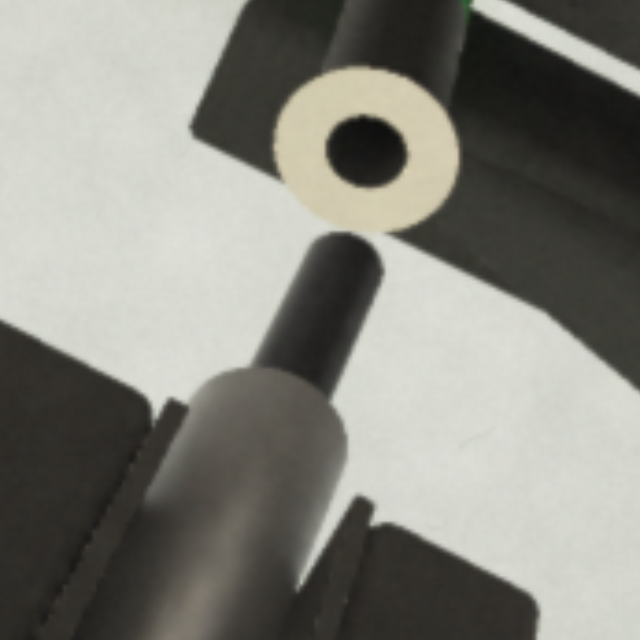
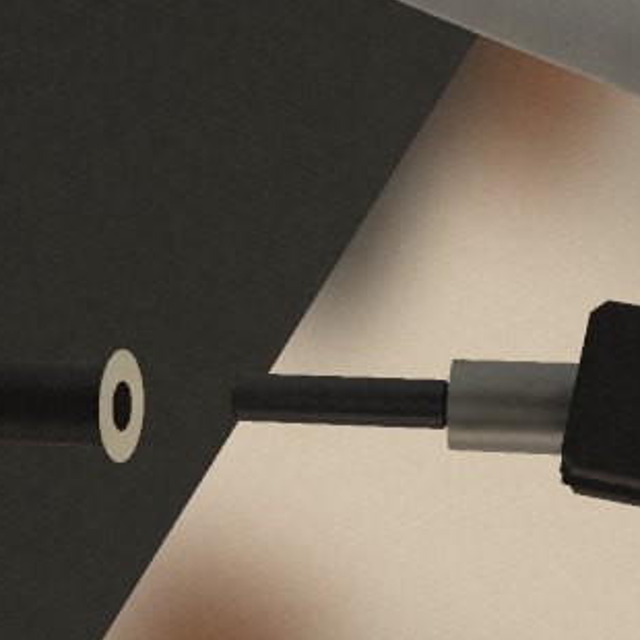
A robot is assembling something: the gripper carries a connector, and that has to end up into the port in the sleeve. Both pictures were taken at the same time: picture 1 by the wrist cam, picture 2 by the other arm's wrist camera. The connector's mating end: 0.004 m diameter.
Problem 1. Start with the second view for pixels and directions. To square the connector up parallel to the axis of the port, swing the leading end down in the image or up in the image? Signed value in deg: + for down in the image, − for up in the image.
0
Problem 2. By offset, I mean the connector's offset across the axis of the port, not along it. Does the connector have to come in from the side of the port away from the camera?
No
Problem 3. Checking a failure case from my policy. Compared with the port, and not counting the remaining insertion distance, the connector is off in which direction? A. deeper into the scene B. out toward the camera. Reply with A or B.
B
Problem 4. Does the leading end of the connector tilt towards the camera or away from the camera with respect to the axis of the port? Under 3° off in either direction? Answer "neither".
Towards
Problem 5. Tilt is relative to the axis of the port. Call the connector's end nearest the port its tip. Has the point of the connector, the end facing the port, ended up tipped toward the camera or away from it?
Toward the camera
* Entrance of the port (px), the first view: (366, 151)
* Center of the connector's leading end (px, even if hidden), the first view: (346, 262)
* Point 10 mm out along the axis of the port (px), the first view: (342, 235)
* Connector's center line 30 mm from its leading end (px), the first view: (195, 590)
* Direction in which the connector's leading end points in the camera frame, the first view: [0.01, -0.47, 0.88]
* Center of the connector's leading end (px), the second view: (234, 396)
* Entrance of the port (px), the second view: (121, 406)
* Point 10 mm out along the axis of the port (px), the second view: (232, 410)
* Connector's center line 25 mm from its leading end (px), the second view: (540, 408)
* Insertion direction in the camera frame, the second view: [-0.95, -0.05, 0.29]
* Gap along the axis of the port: 10.4 mm
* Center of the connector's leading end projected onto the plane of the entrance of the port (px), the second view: (119, 392)
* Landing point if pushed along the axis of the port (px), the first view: (371, 173)
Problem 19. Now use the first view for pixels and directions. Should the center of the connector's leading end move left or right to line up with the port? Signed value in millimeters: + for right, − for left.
-0.5
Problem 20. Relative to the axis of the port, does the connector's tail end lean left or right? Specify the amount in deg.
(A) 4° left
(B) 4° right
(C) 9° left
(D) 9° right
A
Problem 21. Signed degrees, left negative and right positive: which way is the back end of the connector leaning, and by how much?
-4°
